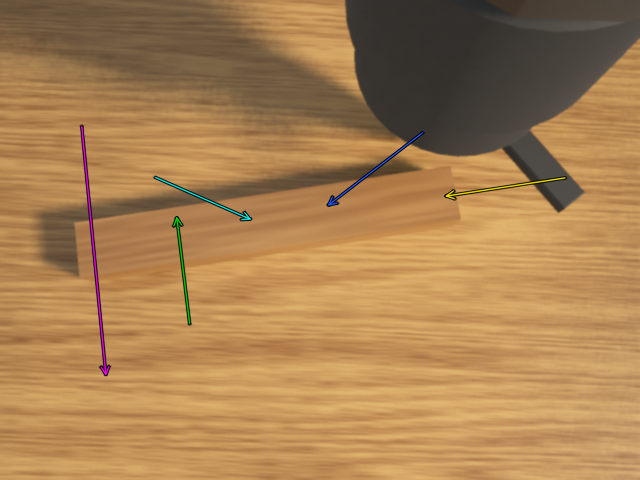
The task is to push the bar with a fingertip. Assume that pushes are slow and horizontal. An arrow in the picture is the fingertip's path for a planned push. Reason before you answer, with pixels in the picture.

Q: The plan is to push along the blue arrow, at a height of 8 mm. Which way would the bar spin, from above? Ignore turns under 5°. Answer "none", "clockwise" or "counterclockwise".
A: Center of mass: (269, 224)
Path: (422, 132) to (328, 204)
Looking along the push, its line passes 9 mm left of the center of mass.
Pushing on the left turns it clockwise.
Answer: clockwise
